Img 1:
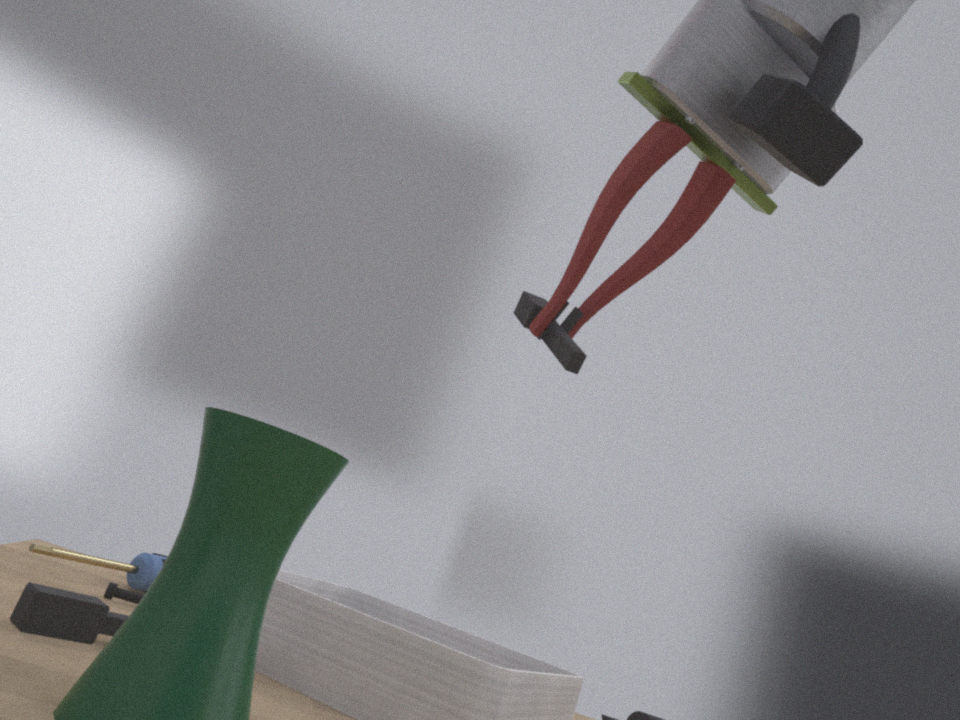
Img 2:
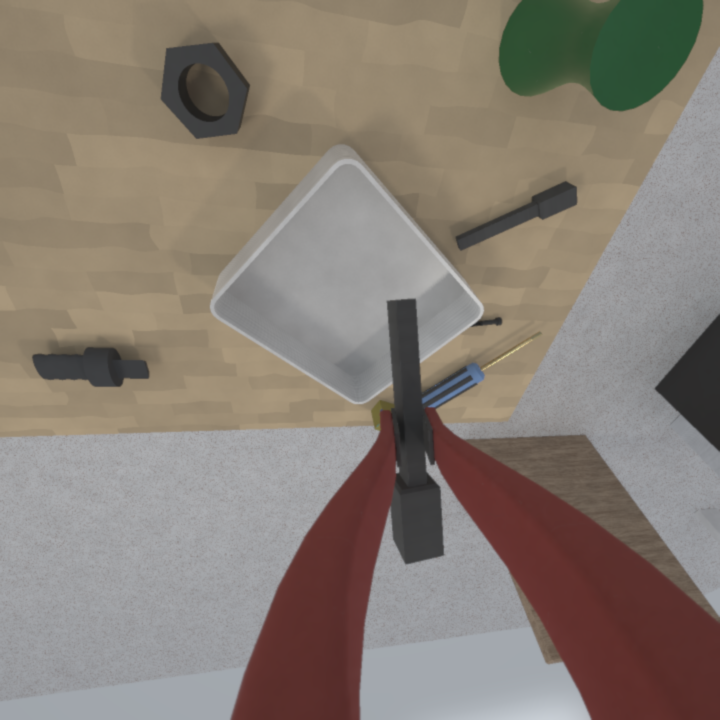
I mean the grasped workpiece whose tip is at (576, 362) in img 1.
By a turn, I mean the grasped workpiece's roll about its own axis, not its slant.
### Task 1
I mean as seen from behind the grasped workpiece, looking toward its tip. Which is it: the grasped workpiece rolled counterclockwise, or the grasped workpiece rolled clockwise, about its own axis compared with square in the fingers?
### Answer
clockwise
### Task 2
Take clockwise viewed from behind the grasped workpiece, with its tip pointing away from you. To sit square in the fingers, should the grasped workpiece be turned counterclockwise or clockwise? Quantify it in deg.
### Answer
14.4° counterclockwise
